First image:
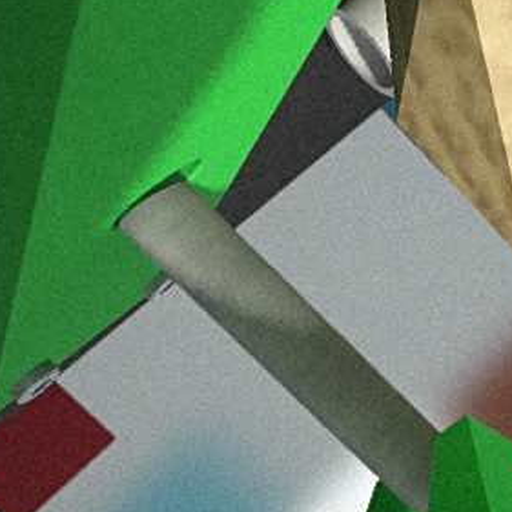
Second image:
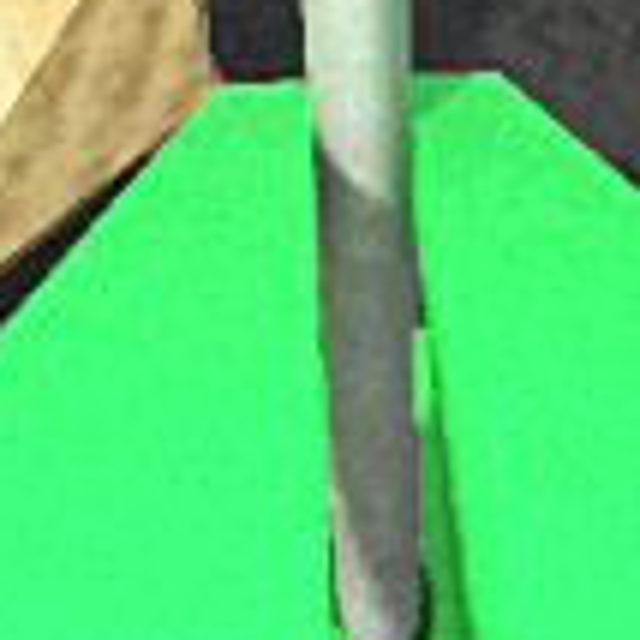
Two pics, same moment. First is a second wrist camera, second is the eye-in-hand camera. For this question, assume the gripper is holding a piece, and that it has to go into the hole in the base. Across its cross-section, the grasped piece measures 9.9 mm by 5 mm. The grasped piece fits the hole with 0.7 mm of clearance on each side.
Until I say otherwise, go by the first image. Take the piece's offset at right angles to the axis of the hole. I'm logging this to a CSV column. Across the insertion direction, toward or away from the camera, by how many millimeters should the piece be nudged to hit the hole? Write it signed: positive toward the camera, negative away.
-0.8

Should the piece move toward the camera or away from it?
away

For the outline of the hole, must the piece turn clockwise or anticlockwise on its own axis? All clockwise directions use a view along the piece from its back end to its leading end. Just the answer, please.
Anticlockwise

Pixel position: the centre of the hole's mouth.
(160,193)

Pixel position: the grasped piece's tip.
(151,202)

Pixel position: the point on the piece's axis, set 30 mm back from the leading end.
(378,423)

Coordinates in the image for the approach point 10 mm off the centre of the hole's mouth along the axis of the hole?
(237,269)

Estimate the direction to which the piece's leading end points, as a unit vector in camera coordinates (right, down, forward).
[-0.70, -0.71, -0.11]

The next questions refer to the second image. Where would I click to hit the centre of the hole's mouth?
(370,576)

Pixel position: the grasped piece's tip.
(378,593)

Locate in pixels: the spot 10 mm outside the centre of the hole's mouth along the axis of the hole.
(366,480)

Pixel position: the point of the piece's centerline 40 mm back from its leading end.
(361,145)

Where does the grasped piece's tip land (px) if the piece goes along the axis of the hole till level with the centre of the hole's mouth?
(378,595)

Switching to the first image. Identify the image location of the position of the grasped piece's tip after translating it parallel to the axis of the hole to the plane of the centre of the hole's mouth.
(150,200)

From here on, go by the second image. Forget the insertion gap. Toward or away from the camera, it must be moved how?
Away from the camera
